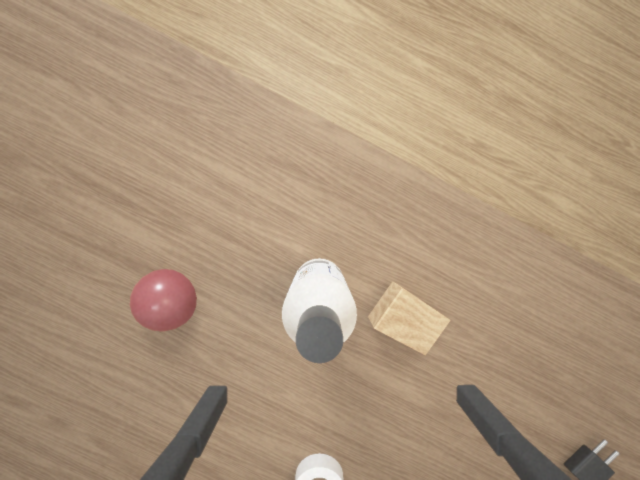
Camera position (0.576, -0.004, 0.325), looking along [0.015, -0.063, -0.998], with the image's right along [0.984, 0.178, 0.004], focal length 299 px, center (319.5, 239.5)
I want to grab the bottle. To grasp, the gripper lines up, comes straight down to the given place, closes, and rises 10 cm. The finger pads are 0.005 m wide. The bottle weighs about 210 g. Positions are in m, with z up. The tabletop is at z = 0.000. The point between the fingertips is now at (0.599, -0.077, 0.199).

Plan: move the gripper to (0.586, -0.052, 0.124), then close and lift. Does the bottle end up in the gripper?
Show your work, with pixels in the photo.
Open fingertips: (247, 293) and (393, 292)
Their height above the table: 0.124 m
Way in: clear.
The fingers overlap it by 0.001 m from their tips.
They meet a corner or a slope.
That's too steep for friction to hold.
Answer: No
